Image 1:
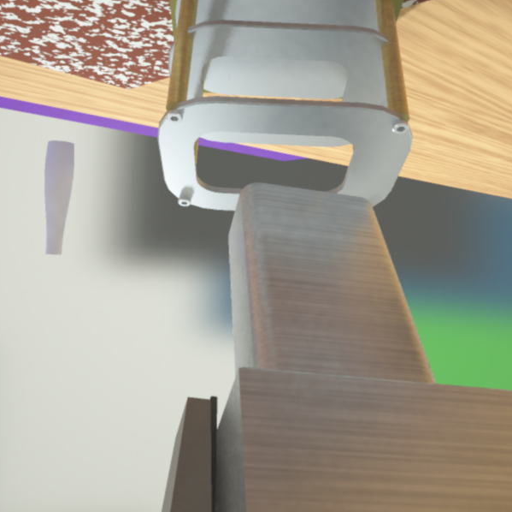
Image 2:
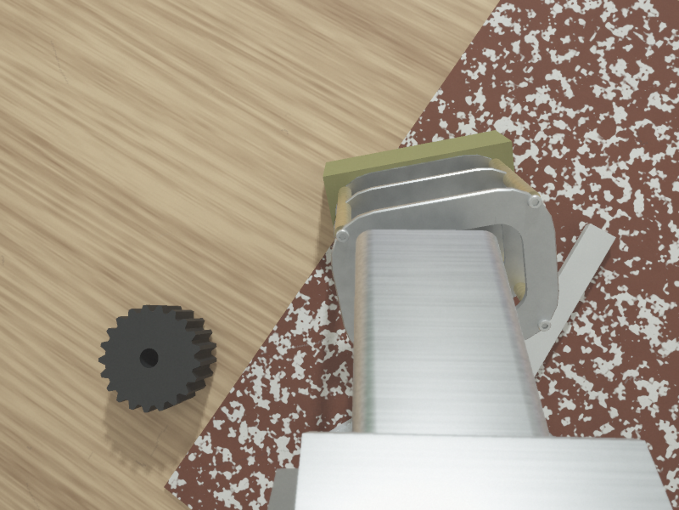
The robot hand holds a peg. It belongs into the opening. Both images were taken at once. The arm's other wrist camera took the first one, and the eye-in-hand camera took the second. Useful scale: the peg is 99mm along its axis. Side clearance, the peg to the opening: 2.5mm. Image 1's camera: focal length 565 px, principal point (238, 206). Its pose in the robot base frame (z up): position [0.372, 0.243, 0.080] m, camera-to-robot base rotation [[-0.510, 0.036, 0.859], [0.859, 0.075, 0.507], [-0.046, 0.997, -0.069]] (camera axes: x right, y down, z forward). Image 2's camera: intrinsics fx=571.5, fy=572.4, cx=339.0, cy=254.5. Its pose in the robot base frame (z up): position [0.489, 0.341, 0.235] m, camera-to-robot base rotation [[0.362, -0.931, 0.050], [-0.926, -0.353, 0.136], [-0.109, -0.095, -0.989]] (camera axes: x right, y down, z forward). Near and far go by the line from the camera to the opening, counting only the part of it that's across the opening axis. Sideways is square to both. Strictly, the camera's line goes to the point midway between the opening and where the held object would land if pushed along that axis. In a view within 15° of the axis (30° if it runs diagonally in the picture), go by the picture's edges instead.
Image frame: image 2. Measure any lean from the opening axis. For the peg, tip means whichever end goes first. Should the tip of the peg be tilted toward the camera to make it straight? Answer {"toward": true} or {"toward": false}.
{"toward": false}
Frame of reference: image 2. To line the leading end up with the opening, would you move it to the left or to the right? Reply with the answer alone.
right
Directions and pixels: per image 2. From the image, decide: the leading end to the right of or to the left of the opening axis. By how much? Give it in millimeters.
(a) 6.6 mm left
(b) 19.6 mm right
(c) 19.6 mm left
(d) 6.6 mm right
a
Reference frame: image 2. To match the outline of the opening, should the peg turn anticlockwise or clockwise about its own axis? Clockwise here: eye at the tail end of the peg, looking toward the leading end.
anticlockwise
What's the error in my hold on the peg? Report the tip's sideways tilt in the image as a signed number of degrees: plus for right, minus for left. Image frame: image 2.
8°
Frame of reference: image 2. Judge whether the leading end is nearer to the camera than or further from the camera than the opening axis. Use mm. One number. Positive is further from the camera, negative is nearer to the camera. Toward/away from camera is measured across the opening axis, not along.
-12.5
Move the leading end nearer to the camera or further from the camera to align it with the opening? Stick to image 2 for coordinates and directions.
further
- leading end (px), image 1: (299, 223)
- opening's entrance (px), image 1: (272, 167)
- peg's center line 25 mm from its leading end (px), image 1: (312, 288)
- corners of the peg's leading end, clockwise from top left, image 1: (243, 180), (377, 199), (348, 261), (225, 246)
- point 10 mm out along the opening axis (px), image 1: (271, 197)
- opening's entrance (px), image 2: (453, 278)
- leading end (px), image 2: (423, 264)
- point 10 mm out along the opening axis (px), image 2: (458, 292)
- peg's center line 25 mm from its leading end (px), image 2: (431, 332)
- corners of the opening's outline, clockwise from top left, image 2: (374, 245), (521, 219), (529, 310), (390, 332)
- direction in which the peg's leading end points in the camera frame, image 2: [0.03, -0.66, 0.75]
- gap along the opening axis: 11.5 mm
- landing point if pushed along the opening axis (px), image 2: (419, 249)
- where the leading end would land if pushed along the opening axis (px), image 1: (298, 189)
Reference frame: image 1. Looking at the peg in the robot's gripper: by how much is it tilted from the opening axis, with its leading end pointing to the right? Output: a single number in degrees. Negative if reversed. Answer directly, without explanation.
-6
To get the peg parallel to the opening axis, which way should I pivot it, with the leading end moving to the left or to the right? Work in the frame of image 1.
right
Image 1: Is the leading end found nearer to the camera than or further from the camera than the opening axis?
further
